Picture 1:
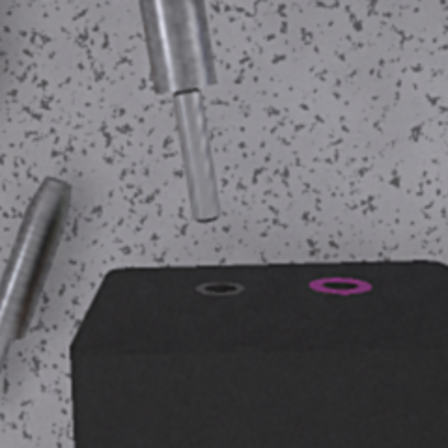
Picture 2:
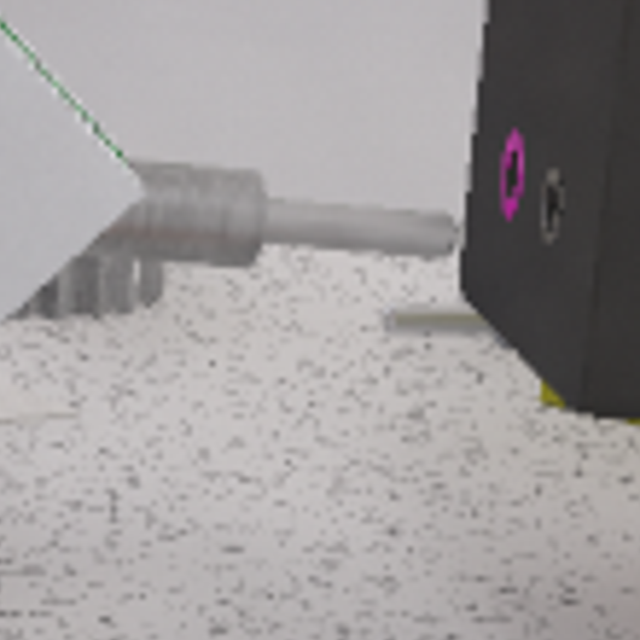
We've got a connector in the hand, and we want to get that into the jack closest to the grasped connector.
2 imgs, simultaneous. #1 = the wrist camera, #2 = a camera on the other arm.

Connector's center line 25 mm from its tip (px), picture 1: [177, 36]
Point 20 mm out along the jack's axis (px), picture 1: [216, 138]
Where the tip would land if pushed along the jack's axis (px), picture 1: [209, 283]

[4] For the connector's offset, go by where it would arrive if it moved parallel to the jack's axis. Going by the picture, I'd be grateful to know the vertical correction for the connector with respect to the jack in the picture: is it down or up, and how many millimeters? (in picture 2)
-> Up, 3.2 mm

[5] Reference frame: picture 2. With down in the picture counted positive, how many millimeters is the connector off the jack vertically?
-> 3.2 mm
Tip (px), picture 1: [207, 220]

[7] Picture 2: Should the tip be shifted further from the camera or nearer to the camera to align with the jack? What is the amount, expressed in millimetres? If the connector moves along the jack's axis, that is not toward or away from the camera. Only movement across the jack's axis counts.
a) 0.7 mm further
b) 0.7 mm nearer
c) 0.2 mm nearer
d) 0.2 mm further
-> a

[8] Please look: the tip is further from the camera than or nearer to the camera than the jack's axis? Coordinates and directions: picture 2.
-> Nearer
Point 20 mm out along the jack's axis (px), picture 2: [323, 193]

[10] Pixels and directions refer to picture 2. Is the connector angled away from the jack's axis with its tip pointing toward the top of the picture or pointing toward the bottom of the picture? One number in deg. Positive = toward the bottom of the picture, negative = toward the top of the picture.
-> 2

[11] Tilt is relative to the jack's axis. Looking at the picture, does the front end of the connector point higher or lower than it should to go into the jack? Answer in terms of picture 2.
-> lower
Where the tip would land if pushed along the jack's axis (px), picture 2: [551, 242]
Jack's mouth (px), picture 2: [551, 205]

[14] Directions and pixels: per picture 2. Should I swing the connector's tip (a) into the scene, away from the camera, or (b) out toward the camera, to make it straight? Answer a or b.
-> b

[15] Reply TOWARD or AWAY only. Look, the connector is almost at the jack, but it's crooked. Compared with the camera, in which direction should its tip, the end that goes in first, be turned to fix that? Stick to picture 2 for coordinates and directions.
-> TOWARD
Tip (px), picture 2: [451, 237]
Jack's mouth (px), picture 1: [220, 288]
